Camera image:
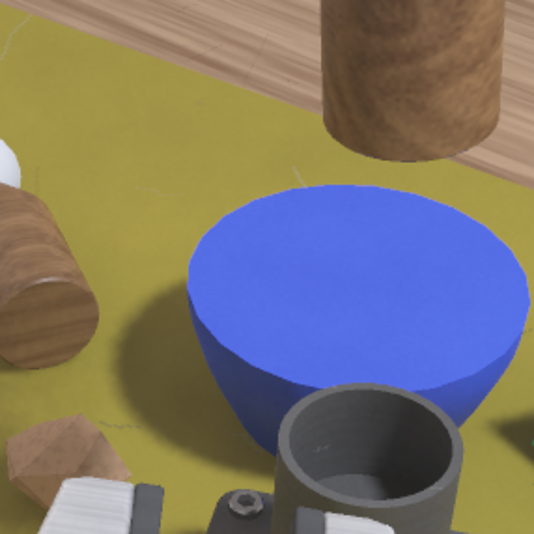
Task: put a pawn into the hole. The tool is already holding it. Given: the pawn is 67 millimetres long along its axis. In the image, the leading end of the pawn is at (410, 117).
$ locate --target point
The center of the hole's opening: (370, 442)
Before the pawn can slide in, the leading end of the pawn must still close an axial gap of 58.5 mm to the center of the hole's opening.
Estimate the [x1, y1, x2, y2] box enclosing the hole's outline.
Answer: [289, 389, 452, 499]
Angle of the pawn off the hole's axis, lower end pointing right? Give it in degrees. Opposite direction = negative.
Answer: 6
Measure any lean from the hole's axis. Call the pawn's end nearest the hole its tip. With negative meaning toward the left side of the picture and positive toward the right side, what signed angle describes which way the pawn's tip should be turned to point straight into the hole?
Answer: -6°
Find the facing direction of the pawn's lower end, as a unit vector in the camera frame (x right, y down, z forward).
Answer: [0.07, 0.73, 0.69]
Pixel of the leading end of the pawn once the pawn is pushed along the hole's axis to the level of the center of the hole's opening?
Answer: (369, 443)
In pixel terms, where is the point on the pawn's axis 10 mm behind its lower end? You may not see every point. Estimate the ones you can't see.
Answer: (411, 48)
